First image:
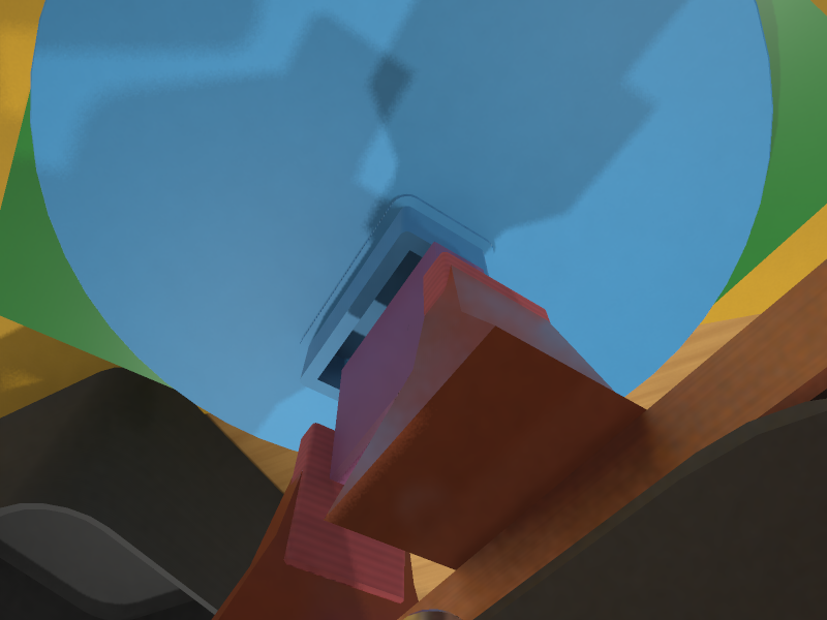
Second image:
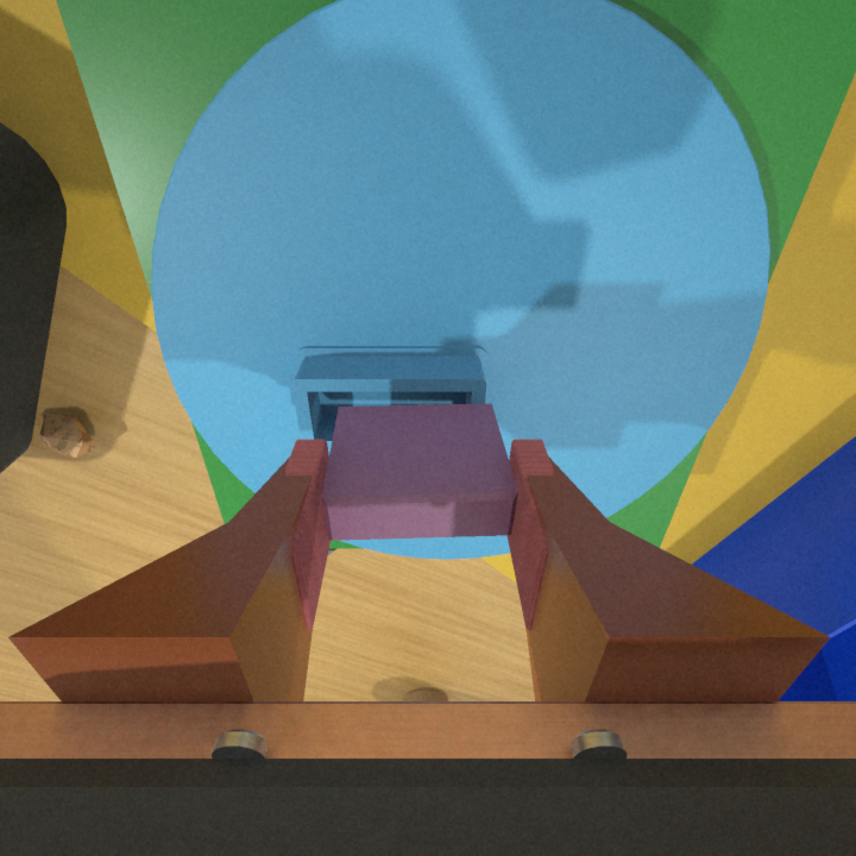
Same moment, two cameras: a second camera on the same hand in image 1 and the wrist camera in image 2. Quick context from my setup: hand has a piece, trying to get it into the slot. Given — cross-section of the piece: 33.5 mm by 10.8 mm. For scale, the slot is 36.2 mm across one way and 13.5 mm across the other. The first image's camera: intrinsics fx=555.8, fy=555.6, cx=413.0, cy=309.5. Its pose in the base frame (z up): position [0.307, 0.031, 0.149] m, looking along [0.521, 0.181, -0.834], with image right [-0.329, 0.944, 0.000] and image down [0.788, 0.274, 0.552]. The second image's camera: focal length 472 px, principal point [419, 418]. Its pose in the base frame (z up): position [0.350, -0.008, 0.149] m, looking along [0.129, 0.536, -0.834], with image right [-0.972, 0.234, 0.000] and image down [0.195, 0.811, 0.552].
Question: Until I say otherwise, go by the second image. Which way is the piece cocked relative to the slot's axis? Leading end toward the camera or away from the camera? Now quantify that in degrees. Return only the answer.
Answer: Toward, 1 degree
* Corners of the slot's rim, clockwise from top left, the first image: [409, 250], [470, 284], [372, 405], [317, 379]

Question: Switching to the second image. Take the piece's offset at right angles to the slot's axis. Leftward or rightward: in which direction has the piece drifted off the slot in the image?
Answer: Rightward

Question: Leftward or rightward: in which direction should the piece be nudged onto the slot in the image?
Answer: Leftward
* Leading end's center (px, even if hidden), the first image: [408, 319]
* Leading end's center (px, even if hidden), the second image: [415, 422]
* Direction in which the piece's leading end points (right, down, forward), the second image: [-0.04, -0.57, 0.82]
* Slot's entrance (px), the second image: [390, 417]
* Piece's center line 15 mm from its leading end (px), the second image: [417, 465]
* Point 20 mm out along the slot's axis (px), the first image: [385, 404]
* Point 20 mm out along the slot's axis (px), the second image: [385, 474]
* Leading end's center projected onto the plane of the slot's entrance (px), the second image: [415, 420]
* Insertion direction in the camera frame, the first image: [0.00, -0.55, 0.83]
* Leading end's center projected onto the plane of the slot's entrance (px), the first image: [408, 317]
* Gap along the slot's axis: 0.8 mm
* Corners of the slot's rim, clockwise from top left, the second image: [306, 391], [472, 391], [468, 441], [314, 441]
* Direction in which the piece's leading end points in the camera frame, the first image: [-0.04, -0.53, 0.84]

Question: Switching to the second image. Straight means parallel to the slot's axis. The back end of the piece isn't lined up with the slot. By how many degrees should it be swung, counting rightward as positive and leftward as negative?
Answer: -2°

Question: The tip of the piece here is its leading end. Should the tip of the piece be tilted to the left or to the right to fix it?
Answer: The tip should be tilted to the right.

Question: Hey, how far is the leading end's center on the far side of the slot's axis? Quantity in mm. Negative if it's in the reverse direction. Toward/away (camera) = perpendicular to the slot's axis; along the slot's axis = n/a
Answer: 0.6
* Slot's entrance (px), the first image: [389, 334]
